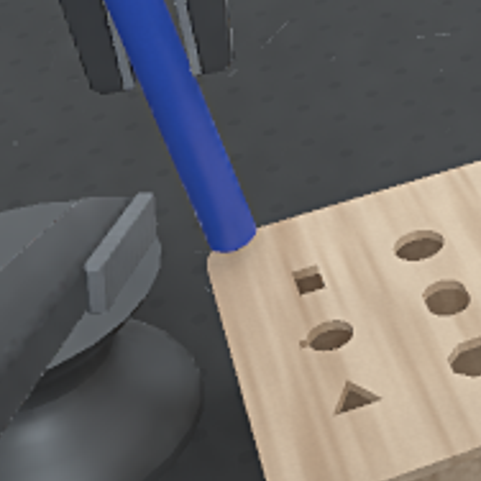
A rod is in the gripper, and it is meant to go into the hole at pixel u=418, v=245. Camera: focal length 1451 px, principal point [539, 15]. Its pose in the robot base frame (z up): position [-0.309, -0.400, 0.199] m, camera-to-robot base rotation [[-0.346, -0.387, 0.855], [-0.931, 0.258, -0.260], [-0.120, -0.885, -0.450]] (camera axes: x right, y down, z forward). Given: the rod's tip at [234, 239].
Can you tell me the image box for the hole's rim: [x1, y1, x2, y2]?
[393, 230, 444, 260]

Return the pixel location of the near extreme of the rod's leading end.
[235, 250]

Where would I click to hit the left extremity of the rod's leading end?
[213, 246]

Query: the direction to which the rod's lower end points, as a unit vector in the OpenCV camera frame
[0.23, 0.86, 0.46]

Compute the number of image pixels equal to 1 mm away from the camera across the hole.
2.9

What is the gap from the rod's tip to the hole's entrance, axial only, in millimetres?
3 mm

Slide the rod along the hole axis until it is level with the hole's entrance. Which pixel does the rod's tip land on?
[237, 251]

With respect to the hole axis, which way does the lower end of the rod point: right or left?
right

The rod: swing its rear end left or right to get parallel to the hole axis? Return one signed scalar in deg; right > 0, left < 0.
7

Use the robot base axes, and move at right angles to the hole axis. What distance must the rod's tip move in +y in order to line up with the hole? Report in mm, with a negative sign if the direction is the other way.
-33

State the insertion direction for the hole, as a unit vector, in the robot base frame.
[0.00, 0.00, -1.00]

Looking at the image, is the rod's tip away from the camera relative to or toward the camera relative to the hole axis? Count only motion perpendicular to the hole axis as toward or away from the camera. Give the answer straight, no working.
away

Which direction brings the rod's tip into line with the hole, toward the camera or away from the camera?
toward

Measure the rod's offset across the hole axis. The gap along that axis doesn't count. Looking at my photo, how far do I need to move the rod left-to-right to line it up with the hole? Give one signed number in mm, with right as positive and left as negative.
+35 mm

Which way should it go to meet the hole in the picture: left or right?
Right

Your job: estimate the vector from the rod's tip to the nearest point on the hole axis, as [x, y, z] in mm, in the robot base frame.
[-16.8, -33.4, 0.0]

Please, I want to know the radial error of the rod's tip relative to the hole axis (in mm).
37 mm
